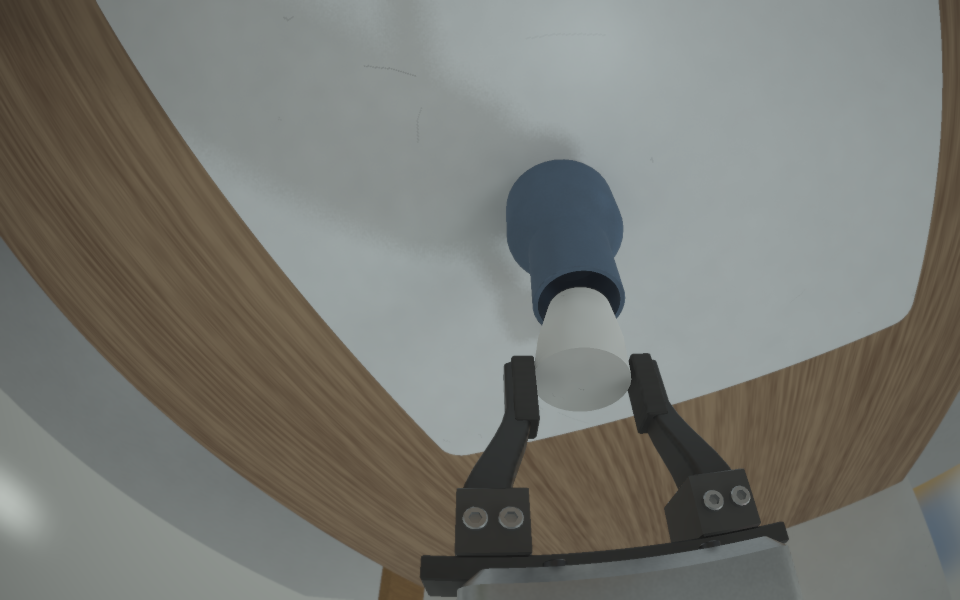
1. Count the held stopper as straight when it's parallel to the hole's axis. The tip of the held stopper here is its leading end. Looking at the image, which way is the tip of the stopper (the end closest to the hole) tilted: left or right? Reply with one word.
right

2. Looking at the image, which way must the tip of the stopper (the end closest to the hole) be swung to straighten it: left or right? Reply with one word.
left

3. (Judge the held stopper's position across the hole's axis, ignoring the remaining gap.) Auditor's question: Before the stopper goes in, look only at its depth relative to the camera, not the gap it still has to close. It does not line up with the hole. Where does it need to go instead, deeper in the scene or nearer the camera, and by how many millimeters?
Nearer the camera, 2.4 mm

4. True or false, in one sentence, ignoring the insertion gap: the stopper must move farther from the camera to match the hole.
False, it must not move farther from the camera.
